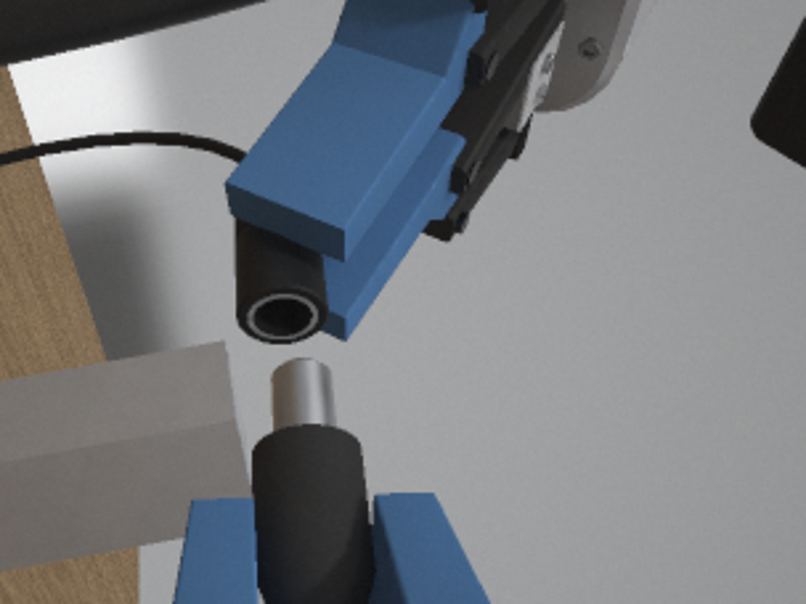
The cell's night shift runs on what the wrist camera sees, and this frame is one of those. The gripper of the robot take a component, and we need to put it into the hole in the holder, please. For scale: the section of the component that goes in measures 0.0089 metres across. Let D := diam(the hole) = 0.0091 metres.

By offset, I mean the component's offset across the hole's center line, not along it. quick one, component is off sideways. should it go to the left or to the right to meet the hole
to the left
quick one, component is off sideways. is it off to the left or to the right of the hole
to the right
